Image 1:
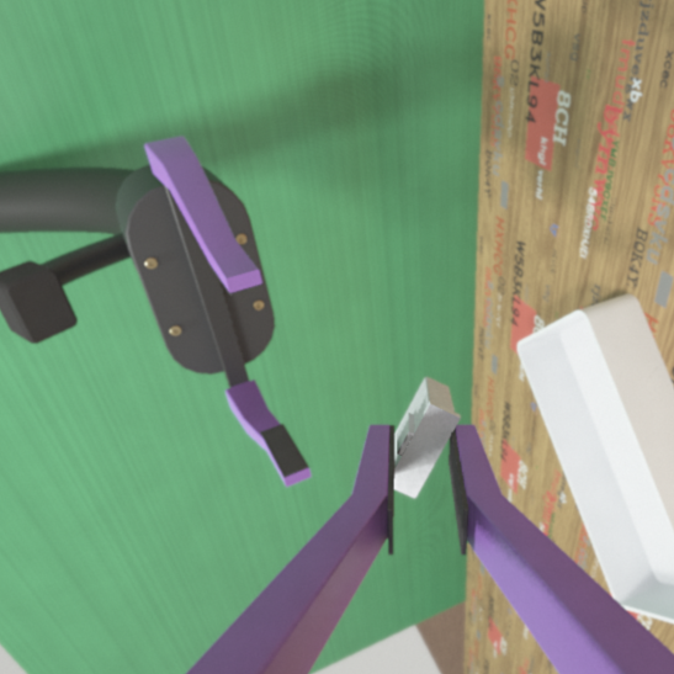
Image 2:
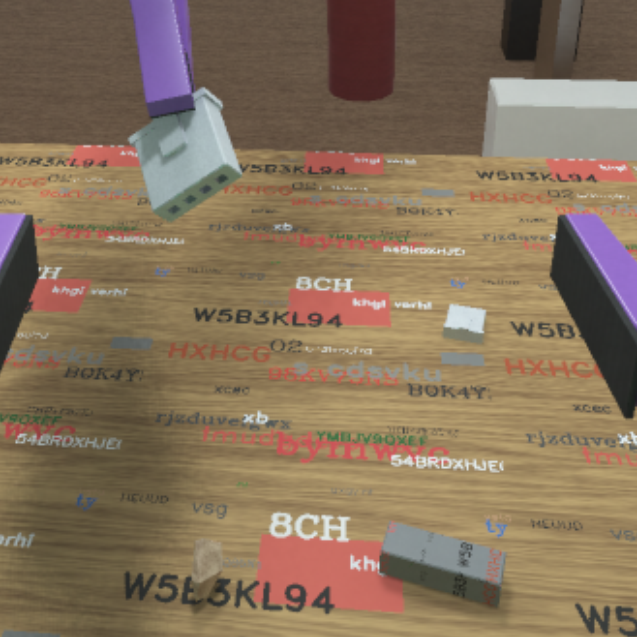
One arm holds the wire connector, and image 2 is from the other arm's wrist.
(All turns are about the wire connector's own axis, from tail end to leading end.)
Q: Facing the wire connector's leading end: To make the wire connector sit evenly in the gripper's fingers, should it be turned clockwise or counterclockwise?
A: Clockwise

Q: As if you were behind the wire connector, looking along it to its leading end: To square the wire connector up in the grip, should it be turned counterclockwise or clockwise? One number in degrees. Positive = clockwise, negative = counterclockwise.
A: -26

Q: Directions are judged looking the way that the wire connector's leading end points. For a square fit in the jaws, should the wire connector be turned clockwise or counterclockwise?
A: Counterclockwise
